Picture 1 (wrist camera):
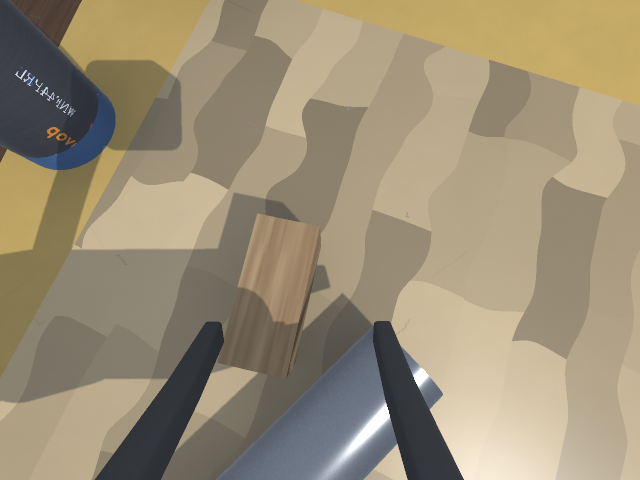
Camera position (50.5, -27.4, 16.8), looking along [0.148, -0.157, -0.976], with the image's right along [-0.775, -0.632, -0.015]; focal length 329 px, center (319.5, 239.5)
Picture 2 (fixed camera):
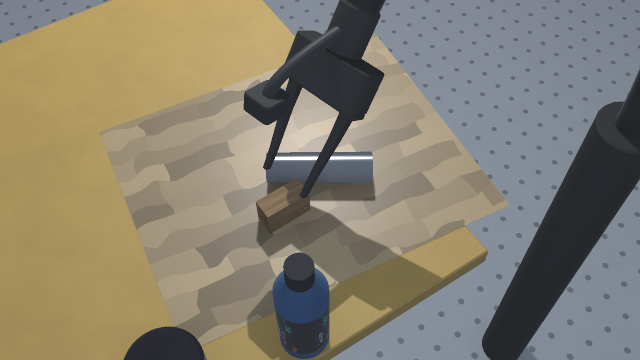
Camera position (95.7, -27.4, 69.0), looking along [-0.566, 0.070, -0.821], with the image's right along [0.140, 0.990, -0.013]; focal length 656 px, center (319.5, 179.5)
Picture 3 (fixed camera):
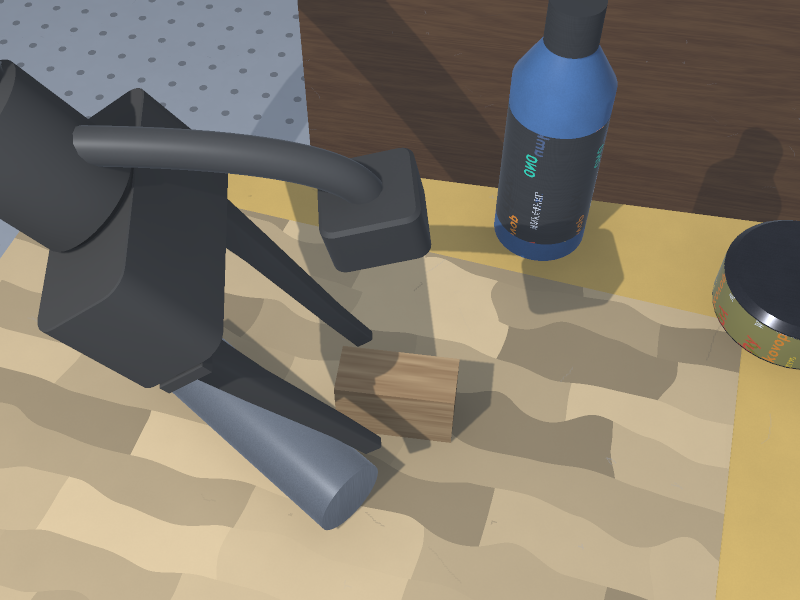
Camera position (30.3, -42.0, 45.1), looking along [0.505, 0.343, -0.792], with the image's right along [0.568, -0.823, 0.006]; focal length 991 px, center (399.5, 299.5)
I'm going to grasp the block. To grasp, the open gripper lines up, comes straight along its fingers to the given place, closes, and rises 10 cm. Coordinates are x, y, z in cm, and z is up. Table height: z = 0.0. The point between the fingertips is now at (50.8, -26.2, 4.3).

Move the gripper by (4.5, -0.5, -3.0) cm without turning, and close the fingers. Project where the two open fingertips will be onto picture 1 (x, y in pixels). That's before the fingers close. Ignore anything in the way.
(180, 258) and (295, 258)

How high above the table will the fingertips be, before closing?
1.3 cm

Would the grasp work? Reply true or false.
false

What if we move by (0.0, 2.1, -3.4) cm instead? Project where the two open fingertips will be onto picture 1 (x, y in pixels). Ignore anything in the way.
(214, 365) and (334, 365)
